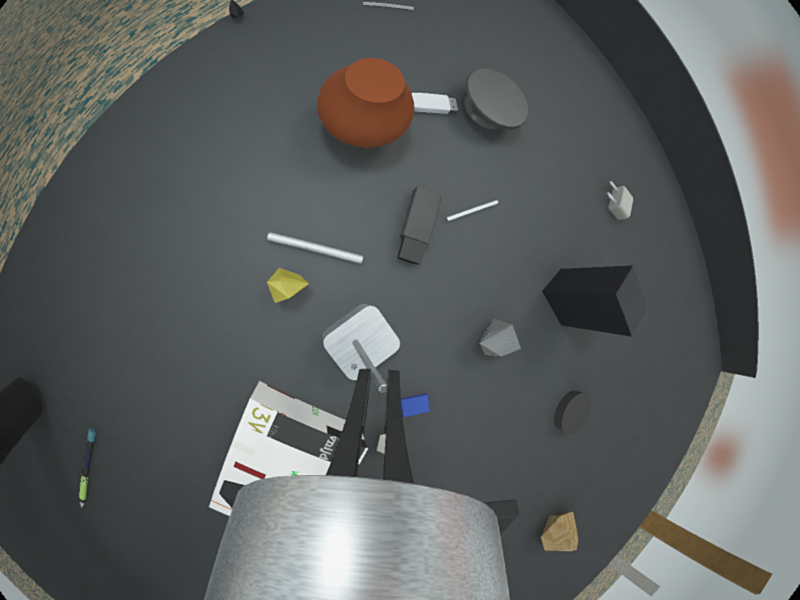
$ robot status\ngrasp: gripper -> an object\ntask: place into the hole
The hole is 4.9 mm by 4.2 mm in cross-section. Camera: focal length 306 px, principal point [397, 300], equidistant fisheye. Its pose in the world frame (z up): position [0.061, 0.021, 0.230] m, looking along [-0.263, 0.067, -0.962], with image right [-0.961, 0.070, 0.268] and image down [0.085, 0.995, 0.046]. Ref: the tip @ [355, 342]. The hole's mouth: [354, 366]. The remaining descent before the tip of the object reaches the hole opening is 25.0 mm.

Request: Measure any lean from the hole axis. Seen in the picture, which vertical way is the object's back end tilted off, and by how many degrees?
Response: Down, 11.5°
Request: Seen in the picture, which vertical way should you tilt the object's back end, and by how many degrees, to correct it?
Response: Up, 11.5°
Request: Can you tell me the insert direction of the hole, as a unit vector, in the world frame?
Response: [0.00, 0.00, -1.00]
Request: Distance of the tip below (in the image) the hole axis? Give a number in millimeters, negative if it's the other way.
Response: -21
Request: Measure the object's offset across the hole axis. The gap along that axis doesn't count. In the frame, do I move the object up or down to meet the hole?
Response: down
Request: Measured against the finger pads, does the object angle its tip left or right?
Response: left
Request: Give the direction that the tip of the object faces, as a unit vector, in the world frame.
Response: [0.07, -0.21, -0.98]
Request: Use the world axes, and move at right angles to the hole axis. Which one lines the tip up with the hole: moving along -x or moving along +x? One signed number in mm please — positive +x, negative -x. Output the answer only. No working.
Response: 0
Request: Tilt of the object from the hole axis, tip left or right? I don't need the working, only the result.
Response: left
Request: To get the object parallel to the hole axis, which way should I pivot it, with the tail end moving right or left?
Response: left
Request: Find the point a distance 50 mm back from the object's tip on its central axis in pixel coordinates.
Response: [380, 383]
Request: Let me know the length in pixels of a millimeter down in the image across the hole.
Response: 1.4
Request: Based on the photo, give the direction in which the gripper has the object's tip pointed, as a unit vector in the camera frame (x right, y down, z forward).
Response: [-0.34, -0.24, 0.91]
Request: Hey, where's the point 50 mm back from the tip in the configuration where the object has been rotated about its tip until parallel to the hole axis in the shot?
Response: [371, 363]
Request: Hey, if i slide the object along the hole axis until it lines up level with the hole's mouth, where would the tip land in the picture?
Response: [350, 335]
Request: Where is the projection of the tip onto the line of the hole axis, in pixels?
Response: [359, 377]
